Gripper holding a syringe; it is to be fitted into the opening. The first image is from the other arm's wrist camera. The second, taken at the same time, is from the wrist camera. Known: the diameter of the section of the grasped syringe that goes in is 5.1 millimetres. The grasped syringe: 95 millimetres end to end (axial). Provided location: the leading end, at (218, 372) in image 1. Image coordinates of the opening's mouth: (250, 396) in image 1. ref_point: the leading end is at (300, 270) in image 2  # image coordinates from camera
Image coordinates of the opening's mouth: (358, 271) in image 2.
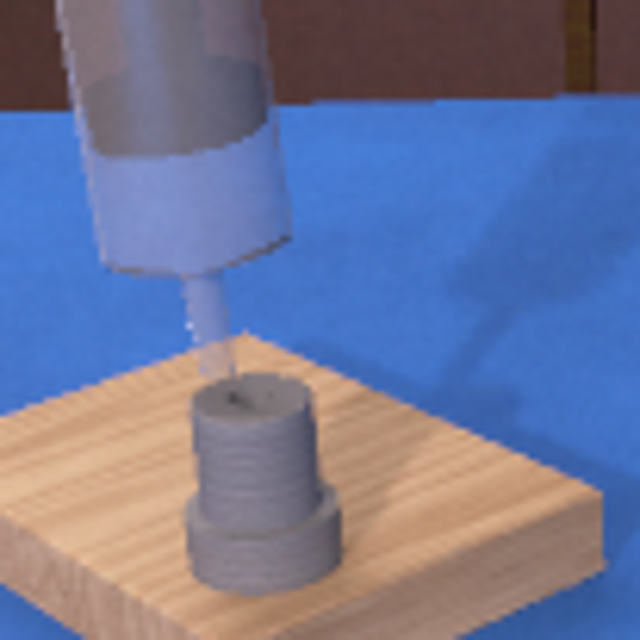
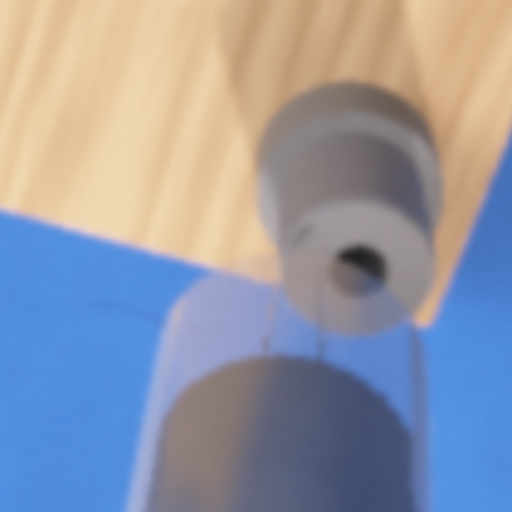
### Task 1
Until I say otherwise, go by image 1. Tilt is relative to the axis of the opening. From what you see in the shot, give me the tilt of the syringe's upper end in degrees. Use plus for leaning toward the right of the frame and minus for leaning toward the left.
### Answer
-3°

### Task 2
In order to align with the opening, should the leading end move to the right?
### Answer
Yes

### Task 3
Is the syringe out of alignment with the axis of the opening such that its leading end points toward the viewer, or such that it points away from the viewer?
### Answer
Toward

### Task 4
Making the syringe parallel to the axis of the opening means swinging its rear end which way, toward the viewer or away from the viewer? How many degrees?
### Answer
3° toward

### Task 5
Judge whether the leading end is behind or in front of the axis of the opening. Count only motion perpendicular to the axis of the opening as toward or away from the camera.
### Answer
Behind
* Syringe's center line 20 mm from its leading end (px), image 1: (191, 209)
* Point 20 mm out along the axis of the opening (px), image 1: (235, 233)
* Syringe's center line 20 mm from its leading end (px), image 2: (289, 398)
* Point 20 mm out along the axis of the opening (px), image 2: (372, 398)
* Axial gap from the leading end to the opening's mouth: 2 mm
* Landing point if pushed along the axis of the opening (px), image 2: (299, 261)
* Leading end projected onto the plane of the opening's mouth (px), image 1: (219, 385)

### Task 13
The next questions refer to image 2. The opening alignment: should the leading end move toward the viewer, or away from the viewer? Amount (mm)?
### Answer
1 mm away
